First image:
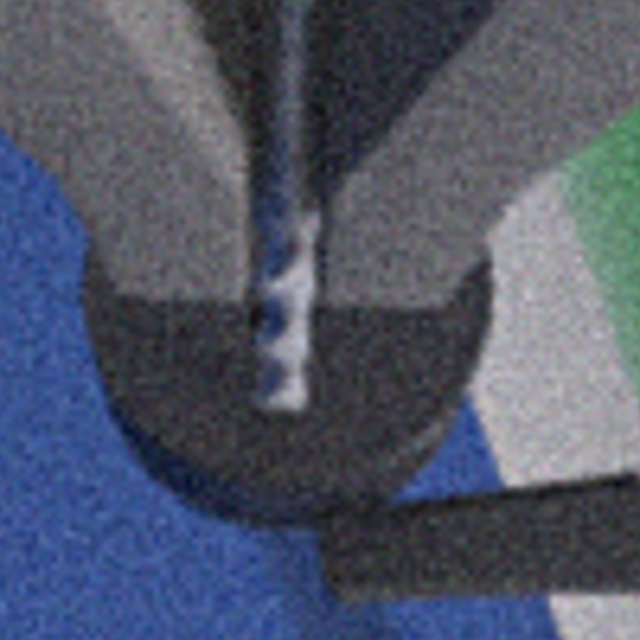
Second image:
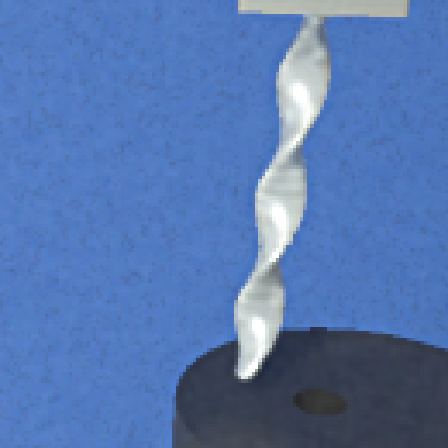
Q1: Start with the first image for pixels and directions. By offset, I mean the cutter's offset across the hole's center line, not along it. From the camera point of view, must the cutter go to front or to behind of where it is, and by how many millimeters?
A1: To behind, 7.0 mm
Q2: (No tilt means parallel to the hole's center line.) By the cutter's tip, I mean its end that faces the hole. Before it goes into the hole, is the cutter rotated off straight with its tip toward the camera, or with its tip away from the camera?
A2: It's rotated with its tip toward the camera.
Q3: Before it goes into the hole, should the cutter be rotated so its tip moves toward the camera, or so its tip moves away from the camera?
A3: It should be rotated so its tip moves away from the camera.
